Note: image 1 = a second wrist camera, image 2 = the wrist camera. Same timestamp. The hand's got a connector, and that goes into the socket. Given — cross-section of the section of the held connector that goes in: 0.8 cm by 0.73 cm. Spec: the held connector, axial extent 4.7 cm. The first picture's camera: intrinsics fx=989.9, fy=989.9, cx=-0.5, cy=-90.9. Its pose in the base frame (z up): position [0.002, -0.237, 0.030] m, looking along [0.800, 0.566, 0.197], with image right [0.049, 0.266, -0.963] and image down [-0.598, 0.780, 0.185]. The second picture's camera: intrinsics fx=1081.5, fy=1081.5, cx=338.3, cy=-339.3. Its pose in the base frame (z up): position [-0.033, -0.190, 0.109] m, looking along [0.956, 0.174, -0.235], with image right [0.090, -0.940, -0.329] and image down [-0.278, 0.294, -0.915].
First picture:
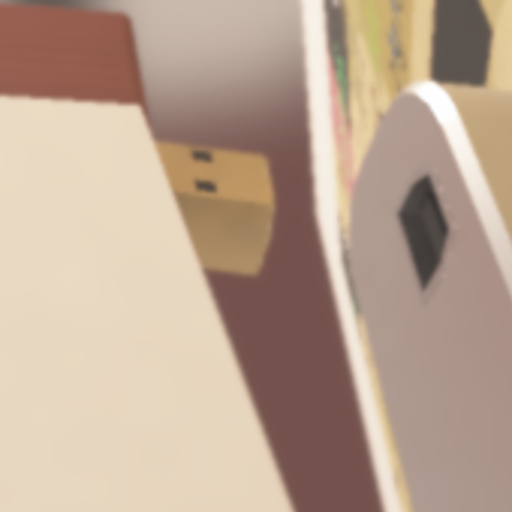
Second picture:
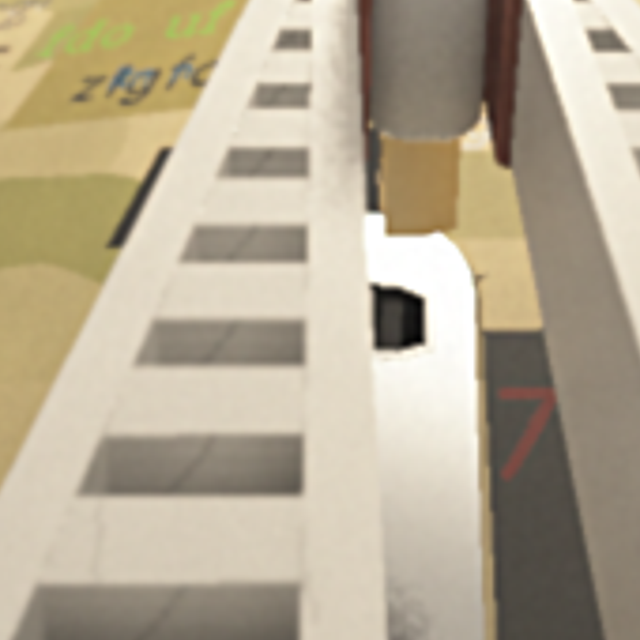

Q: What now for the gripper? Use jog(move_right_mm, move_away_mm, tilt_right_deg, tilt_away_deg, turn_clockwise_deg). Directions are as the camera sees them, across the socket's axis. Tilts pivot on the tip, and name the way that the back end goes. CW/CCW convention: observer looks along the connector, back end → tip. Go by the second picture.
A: jog(-2.2, 1.5, 0, -3, 6)

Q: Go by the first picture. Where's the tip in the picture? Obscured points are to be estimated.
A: [261, 209]

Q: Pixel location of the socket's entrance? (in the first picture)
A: [424, 226]

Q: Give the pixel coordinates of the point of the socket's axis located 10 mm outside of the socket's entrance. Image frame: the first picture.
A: [313, 216]

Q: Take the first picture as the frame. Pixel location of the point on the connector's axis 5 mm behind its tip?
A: [203, 202]

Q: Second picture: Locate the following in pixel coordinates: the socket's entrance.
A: [391, 317]

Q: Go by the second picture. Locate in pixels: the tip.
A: [417, 210]

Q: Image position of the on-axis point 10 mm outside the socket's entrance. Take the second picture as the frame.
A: [394, 241]

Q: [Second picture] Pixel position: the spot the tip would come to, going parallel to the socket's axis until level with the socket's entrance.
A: [411, 332]

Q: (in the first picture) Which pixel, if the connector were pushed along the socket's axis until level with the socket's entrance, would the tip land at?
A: [438, 226]
